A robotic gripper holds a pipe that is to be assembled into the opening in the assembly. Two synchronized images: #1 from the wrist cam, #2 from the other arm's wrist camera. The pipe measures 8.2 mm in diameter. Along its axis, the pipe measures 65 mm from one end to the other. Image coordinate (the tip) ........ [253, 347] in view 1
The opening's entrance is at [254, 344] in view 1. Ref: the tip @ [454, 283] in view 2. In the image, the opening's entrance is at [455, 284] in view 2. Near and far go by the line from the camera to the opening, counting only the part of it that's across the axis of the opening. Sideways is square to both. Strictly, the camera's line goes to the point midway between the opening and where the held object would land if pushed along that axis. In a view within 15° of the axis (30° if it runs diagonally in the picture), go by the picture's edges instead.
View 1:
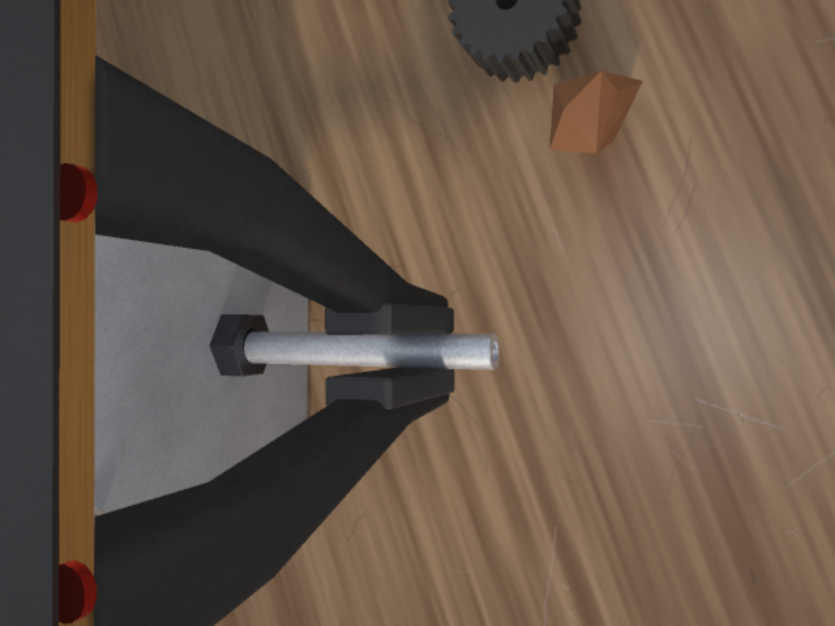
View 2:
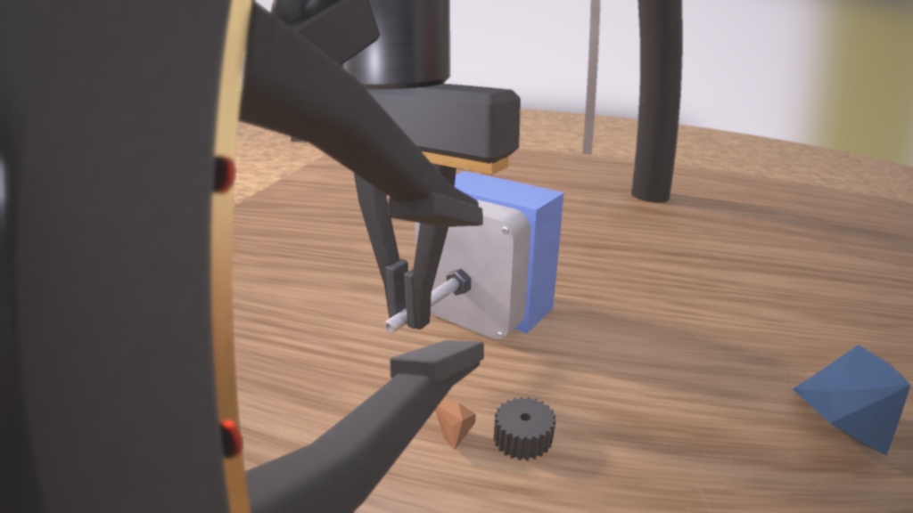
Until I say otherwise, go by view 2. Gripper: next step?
Move the pipe 0.6 mm toward the bottom of the picture. Then slide it straight in.
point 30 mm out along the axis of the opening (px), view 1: [356, 346]
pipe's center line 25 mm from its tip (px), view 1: [338, 348]
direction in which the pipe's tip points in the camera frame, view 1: [-0.92, 0.00, 0.38]
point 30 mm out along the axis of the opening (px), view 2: [427, 303]
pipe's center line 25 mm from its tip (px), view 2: [431, 299]
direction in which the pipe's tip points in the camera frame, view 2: [0.59, -0.36, 0.73]
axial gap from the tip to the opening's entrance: 0.1 mm
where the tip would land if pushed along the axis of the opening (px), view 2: [454, 283]
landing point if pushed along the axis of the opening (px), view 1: [253, 347]
